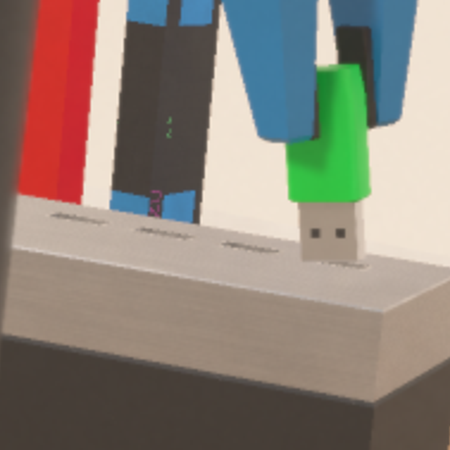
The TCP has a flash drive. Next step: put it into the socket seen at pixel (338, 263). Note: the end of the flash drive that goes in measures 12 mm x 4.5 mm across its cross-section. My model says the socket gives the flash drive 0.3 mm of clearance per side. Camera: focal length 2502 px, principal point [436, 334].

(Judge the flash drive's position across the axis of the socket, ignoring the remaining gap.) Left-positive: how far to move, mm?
-1.0 mm
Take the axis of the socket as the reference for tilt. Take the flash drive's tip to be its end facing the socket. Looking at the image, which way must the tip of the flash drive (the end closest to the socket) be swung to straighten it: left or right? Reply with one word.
left
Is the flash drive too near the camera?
Yes
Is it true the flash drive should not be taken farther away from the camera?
No
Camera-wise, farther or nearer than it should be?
Nearer
